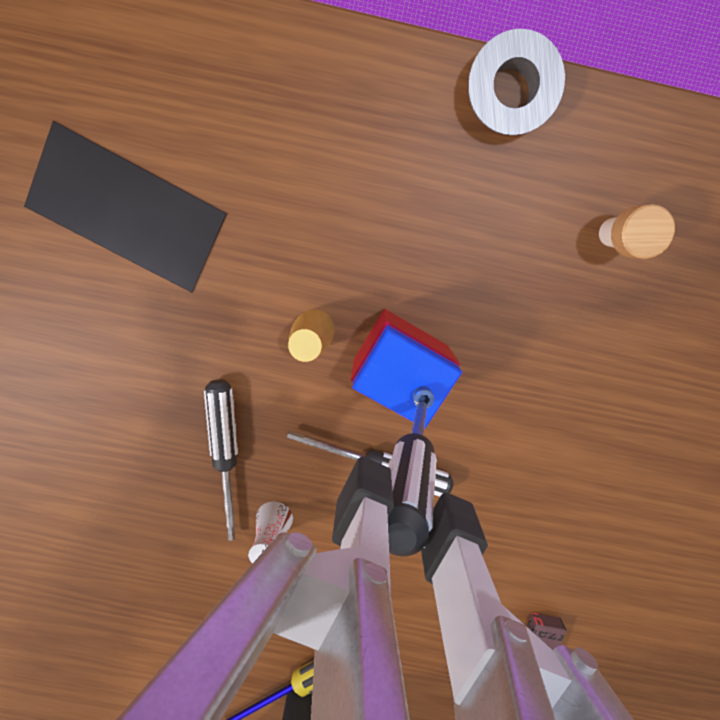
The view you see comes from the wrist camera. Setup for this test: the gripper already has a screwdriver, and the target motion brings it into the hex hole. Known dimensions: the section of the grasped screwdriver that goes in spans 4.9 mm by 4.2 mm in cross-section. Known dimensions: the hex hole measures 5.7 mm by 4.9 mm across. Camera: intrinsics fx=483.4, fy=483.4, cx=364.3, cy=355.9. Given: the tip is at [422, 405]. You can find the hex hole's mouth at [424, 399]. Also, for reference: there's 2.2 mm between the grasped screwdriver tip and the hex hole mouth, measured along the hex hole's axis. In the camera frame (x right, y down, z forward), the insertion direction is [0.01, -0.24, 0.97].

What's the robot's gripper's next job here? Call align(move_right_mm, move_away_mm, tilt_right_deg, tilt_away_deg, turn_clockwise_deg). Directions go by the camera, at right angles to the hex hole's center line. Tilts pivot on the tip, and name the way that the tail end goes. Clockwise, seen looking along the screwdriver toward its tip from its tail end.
align(1.8, -1.8, 8, 4, 5)
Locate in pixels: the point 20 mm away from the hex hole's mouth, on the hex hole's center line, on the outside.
[429, 414]
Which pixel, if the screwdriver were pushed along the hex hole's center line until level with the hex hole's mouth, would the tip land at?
[421, 404]
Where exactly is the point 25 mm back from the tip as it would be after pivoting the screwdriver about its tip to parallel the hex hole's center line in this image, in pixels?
[428, 426]
